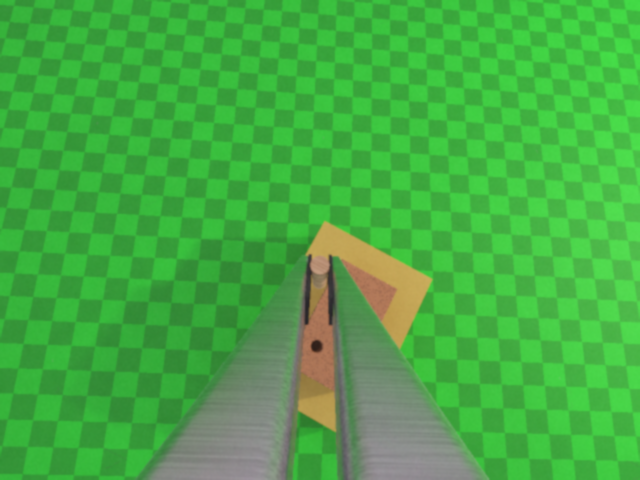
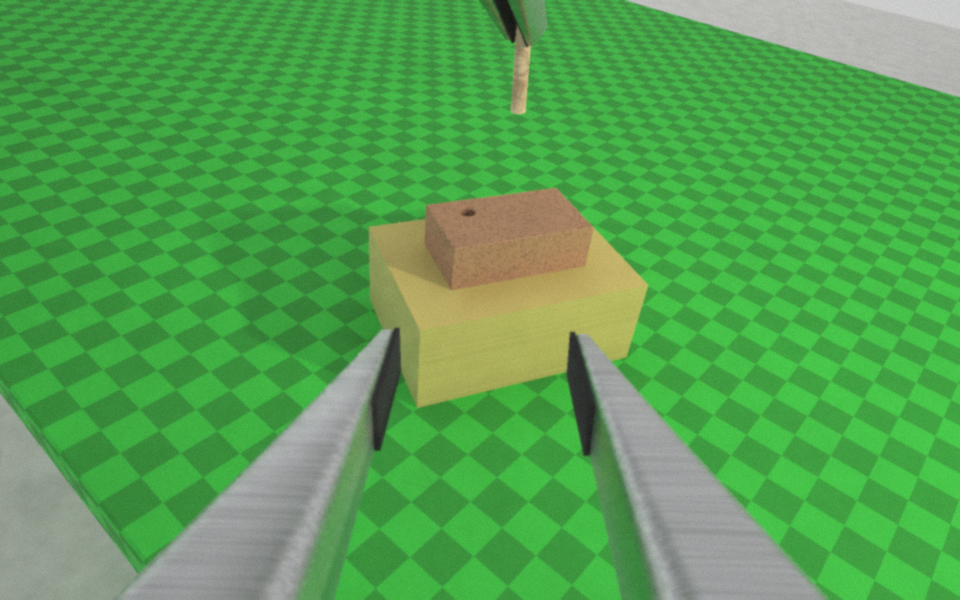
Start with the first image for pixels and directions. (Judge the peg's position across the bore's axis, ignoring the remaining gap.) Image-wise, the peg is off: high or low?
High
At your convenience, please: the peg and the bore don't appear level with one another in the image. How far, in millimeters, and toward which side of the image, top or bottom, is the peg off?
Toward the top, 34.0 mm
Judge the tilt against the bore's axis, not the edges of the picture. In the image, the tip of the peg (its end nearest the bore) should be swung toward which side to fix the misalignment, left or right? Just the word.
left
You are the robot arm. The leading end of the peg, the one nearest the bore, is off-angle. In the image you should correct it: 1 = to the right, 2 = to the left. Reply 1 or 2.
2
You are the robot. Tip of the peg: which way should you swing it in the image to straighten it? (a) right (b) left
b
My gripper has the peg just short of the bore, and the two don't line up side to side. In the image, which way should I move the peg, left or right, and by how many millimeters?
Right, 0.9 mm
